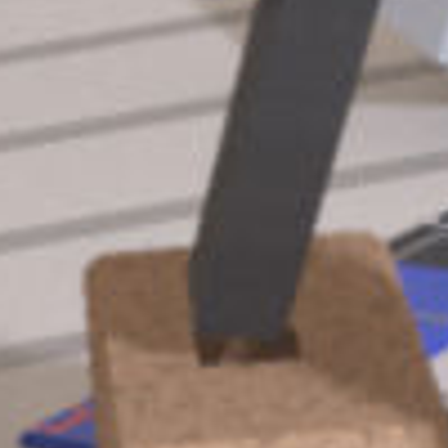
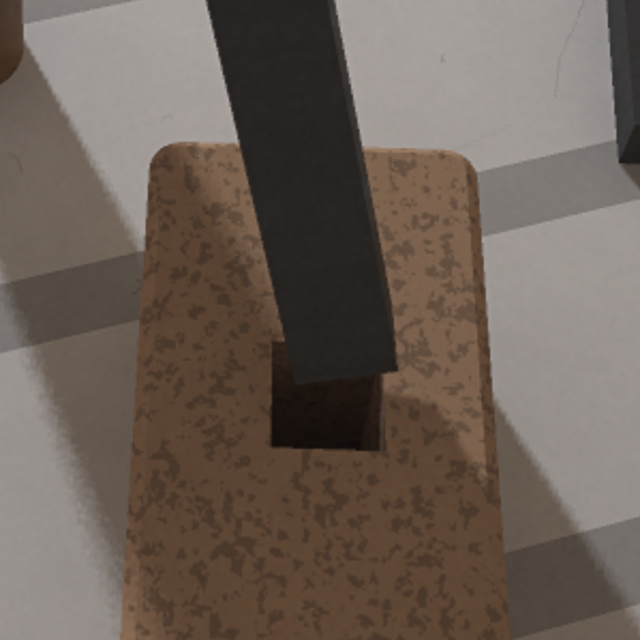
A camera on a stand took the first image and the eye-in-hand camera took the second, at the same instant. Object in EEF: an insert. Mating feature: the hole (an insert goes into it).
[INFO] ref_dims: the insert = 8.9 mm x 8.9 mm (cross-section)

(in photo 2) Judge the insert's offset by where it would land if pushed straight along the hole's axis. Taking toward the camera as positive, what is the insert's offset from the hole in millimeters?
-2.8 mm
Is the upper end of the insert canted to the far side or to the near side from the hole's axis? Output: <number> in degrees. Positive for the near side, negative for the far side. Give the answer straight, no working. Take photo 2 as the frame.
-24
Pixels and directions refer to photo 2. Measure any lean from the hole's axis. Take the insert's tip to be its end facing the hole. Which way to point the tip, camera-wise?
Away from the camera.
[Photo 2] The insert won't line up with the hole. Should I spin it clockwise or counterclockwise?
Spin it 2° clockwise.
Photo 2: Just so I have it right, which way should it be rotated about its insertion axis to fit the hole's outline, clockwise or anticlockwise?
Clockwise
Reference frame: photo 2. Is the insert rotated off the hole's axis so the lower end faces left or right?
Right
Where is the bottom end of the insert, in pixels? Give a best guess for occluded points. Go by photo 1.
(234, 306)
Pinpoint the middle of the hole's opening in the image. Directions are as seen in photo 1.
(247, 346)
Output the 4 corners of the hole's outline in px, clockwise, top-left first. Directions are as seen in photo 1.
(192, 334), (293, 325), (303, 359), (199, 368)
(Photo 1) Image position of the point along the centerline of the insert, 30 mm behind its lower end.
(298, 71)
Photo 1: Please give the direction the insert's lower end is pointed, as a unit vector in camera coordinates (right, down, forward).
[-0.16, 0.60, 0.78]
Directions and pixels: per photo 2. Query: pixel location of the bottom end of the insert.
(344, 344)
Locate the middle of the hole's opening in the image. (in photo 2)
(327, 395)
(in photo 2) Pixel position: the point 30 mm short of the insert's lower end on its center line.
(284, 53)
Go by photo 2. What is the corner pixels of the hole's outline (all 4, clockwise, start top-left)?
(272, 340), (382, 344), (386, 451), (270, 447)
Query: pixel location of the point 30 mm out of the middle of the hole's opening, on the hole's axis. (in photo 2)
(353, 238)
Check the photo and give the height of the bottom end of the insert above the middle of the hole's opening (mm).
5.2 mm
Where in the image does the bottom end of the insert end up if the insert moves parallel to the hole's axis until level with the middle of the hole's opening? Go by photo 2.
(340, 368)
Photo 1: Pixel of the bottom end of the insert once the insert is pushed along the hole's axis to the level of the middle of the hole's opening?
(237, 356)
